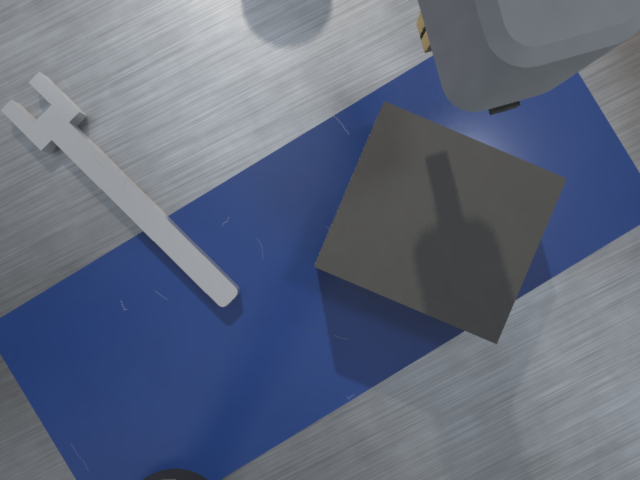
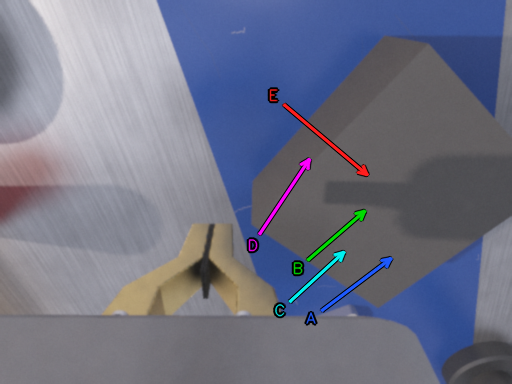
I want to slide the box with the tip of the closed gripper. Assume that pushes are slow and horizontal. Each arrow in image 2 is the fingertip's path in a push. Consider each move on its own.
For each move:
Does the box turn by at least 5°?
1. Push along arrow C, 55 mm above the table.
No
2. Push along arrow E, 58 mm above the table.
No
